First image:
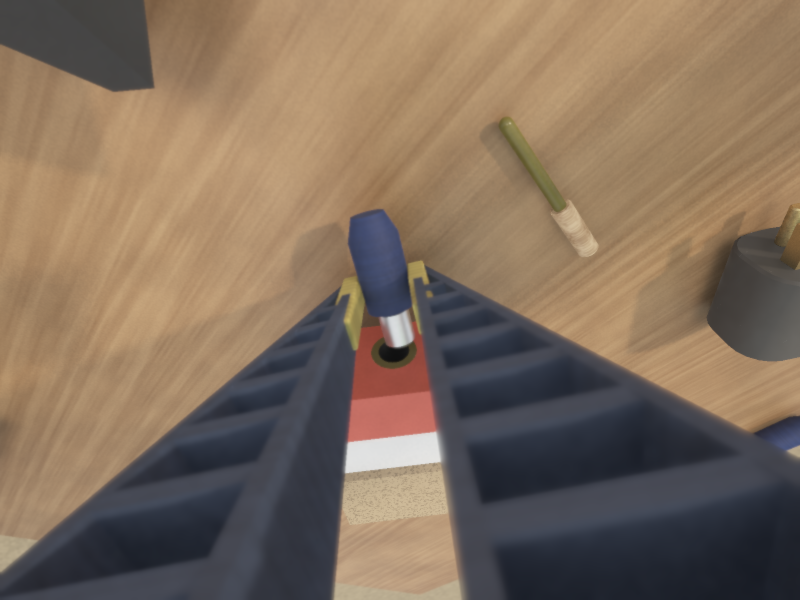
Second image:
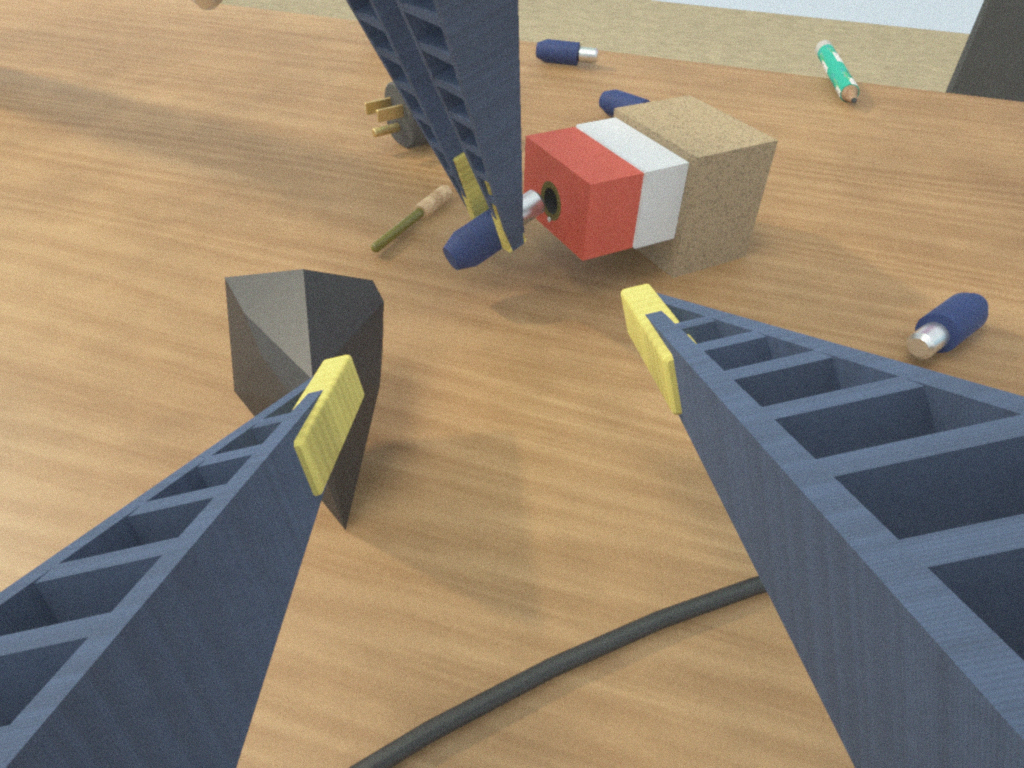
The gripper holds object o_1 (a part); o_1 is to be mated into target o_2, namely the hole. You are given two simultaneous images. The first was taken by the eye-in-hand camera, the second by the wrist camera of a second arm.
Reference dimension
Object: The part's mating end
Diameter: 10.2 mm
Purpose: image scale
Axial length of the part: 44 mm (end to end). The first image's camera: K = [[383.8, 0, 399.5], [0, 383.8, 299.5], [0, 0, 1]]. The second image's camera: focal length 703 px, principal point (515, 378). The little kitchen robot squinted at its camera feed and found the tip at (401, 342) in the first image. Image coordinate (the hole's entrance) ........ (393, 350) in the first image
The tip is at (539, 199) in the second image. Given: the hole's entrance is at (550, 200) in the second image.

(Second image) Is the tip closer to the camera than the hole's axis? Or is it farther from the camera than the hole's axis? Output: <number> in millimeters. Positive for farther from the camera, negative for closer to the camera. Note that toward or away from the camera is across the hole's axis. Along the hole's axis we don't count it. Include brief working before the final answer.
The second image: tip at (539, 199), hole at (550, 200)
The first image: tip at (401, 342), hole at (393, 350)
Let g be the gap along the axis, d the offset away from the second image's camera, and s the offset downward in the second image
s ≈ -1.5 mm
In the second image it looks 4.3 mm out along the axis: 0.88 g + 0.47 d = 4.3
In the first image it looks 2.9 mm across the axis (right is positive): 0.88 d - 0.47 s = 2.9
Solving: g = 3.6 mm, d = 2.5 mm
Final answer: 2.5
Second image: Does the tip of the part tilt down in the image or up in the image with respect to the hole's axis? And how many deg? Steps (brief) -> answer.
Tip at (539, 199)
30 mm back along its center line: (479, 239)
If it were straight, that would be at (471, 214)
The difference has a component of 26.1 px down in the image
At about 2.64 px/mm, that's 26.1 / 2.64 = 9.9 mm
Its tail end leans asin(9.9 / 30) = 19° that way, so its tip points up in the image
Final answer: 19° up
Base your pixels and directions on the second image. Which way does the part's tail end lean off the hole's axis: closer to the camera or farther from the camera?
farther
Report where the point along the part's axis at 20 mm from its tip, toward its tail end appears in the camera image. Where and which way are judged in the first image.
(386, 288)
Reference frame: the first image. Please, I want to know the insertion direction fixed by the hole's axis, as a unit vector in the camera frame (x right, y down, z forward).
[0.09, 0.76, 0.64]
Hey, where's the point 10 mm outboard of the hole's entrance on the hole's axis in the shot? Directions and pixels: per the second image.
(528, 205)
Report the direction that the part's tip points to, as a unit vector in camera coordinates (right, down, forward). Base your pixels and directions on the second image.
[0.78, -0.58, 0.23]
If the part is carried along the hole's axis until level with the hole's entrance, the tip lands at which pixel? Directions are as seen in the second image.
(547, 197)
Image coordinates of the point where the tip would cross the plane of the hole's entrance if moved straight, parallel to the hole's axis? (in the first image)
(402, 350)
